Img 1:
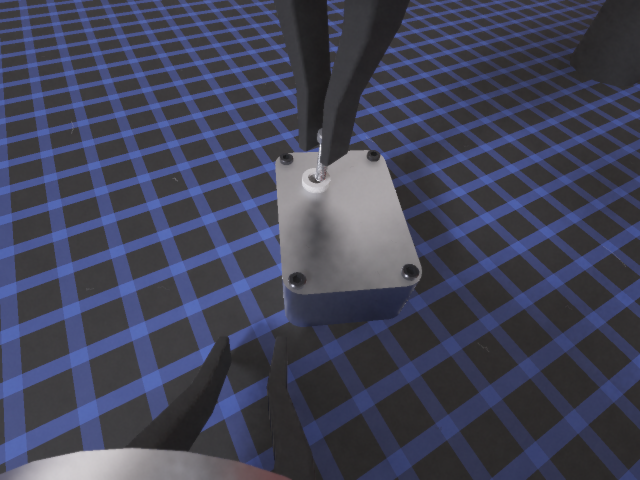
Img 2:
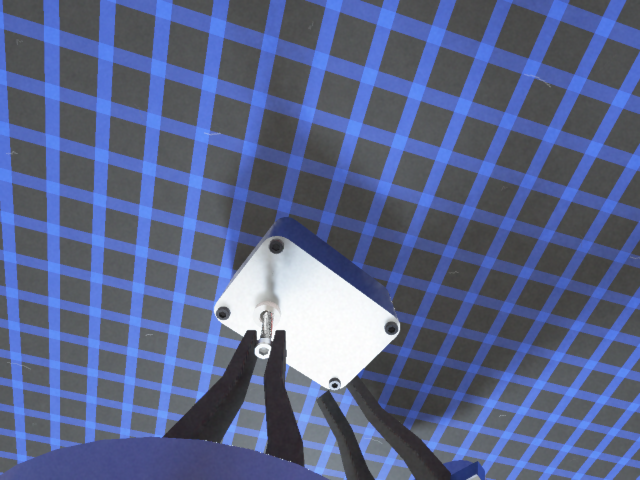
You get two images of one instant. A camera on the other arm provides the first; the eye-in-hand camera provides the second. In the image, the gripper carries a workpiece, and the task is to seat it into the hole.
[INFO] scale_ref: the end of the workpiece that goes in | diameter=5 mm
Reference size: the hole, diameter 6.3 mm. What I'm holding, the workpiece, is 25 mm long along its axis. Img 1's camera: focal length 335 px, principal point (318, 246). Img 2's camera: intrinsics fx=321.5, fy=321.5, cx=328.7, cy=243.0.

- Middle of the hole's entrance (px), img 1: (316, 177)
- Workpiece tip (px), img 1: (320, 177)
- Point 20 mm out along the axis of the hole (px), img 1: (318, 140)
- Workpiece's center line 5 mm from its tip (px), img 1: (321, 169)
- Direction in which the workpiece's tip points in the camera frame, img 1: [-0.11, 0.52, 0.85]
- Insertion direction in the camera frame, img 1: [-0.05, 0.58, 0.82]
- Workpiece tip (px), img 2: (269, 315)
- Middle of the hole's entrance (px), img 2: (266, 317)
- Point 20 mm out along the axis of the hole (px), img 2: (257, 344)
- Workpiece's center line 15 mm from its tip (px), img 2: (266, 335)
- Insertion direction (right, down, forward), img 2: [0.00, -0.34, 0.94]
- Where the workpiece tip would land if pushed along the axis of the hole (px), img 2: (269, 315)
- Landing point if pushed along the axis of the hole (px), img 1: (320, 178)

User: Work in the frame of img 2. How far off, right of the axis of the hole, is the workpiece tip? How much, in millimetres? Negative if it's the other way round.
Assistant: 1

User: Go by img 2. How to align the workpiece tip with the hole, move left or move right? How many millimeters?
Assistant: Left, 1 mm

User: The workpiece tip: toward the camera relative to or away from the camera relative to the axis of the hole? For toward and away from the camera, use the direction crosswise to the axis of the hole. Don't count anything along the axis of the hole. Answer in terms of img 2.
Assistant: Toward

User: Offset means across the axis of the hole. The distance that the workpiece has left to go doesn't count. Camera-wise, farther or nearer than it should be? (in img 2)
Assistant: Nearer

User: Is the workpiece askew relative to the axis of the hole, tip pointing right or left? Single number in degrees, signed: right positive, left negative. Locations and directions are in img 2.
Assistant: -4.8

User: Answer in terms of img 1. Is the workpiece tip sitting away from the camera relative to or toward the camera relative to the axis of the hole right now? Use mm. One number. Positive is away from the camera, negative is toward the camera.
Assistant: 0
